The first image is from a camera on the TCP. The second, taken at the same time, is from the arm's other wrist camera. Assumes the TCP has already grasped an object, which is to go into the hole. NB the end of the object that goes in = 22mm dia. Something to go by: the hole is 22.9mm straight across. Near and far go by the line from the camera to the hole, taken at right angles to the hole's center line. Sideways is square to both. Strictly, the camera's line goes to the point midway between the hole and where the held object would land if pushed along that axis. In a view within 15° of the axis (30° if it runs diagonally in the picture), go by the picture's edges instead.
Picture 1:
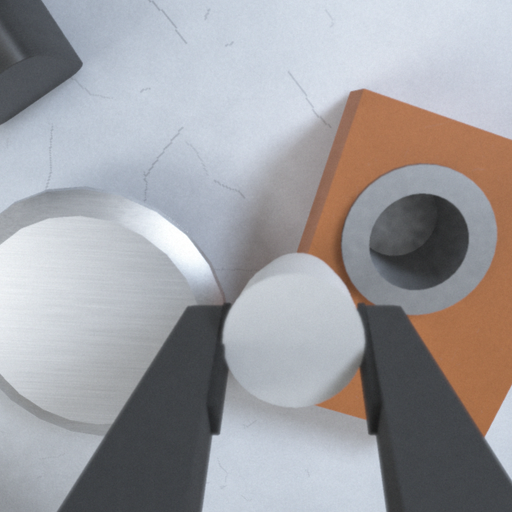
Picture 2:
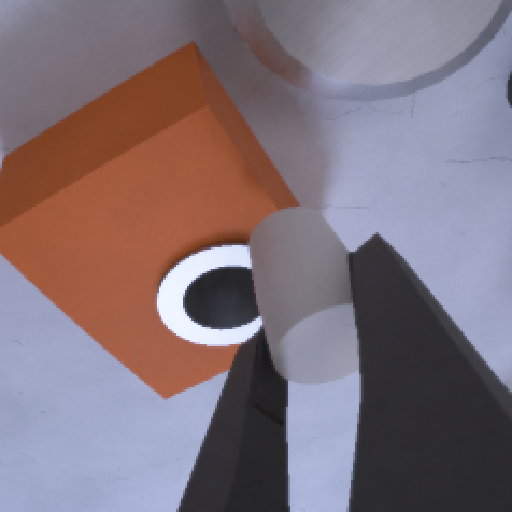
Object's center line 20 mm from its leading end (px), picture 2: x=316, y=306
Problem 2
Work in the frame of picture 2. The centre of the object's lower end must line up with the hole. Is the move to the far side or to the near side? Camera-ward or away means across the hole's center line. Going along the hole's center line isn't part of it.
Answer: Far side
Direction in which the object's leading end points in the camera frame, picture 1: [0.03, -0.27, 0.96]
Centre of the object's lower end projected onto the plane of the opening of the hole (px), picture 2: x=280, y=212
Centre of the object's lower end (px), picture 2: x=289, y=239
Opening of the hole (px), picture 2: x=227, y=299
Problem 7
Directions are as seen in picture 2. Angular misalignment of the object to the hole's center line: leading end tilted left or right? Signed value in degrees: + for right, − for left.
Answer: -3
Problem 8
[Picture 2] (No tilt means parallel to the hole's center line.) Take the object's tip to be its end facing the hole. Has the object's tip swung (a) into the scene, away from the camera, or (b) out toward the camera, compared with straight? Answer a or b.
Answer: b
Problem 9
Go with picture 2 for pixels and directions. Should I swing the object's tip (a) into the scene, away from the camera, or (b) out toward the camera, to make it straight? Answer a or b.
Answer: a
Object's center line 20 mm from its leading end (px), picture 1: x=295, y=322
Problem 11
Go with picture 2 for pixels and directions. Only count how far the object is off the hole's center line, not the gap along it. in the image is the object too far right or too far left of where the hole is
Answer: too far right
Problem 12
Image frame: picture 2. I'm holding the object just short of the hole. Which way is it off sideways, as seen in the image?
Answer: Right.
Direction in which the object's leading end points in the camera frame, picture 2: [-0.29, -0.60, 0.75]
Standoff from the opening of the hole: 9.8 mm
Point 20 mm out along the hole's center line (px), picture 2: x=240, y=359
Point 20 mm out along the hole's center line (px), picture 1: x=440, y=268
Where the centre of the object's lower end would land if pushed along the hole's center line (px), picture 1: x=297, y=279
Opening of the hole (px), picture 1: x=418, y=243
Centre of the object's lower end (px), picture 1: x=297, y=293
